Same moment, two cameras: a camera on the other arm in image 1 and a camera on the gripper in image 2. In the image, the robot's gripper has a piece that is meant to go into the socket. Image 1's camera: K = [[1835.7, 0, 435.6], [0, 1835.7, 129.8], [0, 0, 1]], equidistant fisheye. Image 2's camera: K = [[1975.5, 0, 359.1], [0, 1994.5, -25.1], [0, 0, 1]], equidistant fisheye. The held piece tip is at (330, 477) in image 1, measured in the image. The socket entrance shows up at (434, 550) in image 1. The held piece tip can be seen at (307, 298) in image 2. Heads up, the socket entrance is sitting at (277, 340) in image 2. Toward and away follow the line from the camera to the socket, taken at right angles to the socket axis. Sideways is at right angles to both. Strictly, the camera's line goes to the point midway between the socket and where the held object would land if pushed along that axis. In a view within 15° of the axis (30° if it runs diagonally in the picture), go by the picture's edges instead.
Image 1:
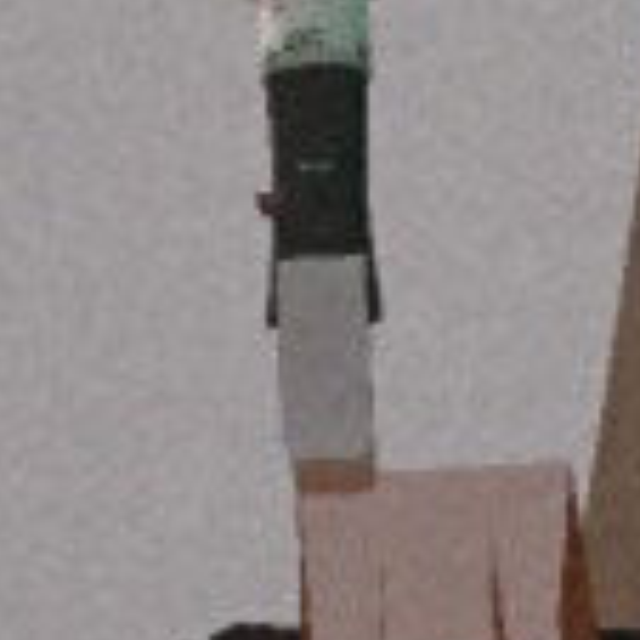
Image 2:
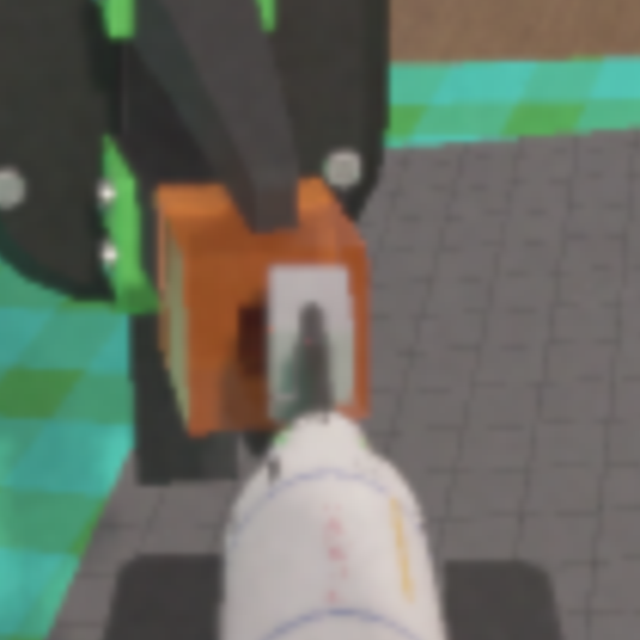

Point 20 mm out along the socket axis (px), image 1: (414, 317)
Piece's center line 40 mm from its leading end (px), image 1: (315, 31)
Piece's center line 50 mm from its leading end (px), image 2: (326, 575)
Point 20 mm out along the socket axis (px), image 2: (319, 427)
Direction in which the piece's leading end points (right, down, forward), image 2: [-0.05, -0.17, 0.99]
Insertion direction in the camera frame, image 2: [-0.20, -0.16, 0.97]
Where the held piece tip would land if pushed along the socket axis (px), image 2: (292, 270)
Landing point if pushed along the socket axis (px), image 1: (334, 569)
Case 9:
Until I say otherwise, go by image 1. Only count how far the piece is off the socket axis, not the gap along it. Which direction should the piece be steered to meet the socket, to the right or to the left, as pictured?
It should be steered to the right.
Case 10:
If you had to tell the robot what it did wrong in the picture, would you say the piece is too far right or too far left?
I'd say it's too far left.
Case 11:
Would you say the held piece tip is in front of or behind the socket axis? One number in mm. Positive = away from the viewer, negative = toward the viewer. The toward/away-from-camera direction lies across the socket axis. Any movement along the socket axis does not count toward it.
1.3
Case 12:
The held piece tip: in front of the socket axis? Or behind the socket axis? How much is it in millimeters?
Behind, 1.3 mm
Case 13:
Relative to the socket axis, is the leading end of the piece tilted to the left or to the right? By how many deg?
0°
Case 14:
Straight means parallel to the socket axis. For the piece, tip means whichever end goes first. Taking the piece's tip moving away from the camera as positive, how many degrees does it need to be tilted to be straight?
-9°
